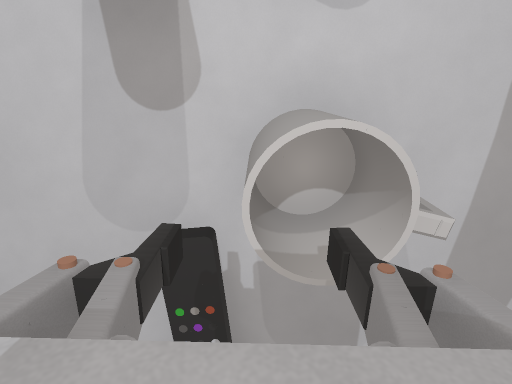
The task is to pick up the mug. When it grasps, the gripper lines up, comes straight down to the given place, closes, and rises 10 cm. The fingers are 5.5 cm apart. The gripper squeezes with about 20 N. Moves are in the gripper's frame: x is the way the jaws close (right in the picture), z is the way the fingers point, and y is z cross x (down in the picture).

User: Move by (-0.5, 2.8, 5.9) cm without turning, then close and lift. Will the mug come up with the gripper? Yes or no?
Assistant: No
